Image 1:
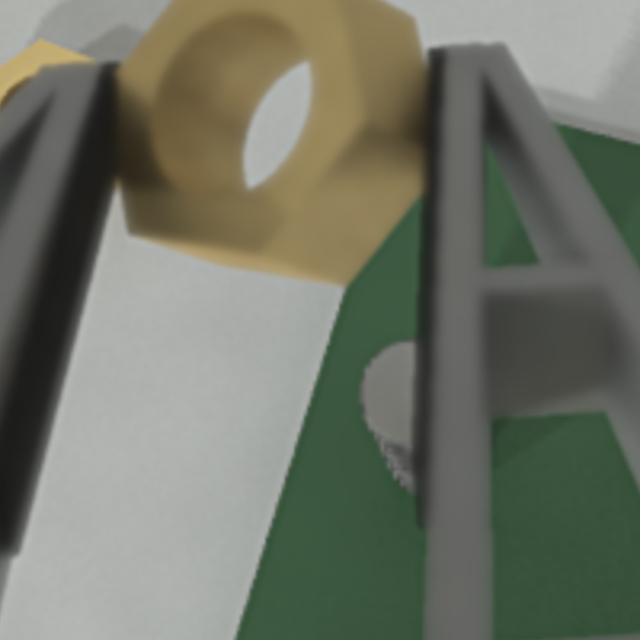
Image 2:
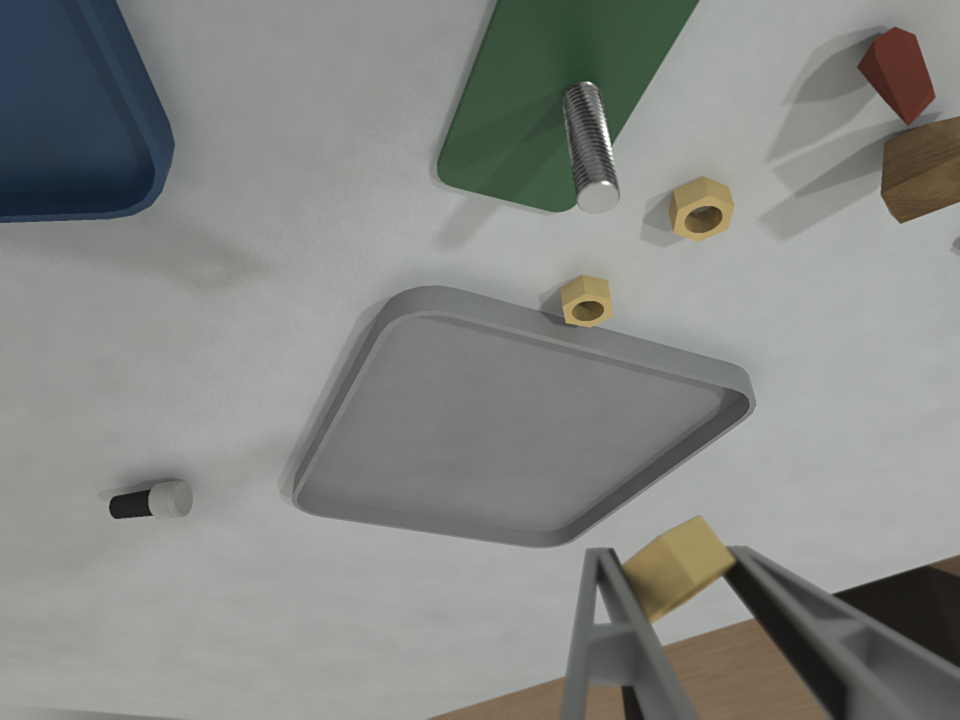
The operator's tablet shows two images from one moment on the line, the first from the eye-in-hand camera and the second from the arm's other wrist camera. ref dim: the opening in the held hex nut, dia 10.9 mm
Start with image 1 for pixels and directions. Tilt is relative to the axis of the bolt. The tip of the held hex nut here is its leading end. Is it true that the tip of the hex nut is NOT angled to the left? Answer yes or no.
yes
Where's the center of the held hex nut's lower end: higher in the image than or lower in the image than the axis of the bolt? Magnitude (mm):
0 mm
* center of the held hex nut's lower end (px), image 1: [319, 143]
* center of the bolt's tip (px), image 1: [412, 390]
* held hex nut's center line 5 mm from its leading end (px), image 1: [268, 120]
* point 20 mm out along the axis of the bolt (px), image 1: [397, 348]
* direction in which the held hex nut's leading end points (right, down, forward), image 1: [0.42, 0.28, 0.86]
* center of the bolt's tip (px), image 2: [598, 199]
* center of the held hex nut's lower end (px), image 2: [656, 548]
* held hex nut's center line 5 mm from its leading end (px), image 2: [675, 575]
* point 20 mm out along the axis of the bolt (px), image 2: [609, 265]
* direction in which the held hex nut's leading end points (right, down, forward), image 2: [-0.50, -0.73, 0.46]
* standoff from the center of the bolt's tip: 81 mm
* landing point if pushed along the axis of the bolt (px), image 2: [599, 199]
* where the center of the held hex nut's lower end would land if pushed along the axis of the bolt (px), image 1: [410, 387]
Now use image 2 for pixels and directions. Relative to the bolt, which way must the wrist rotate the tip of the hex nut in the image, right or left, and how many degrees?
Right, 27 degrees
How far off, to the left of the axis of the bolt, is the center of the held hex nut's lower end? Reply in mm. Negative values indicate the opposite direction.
0
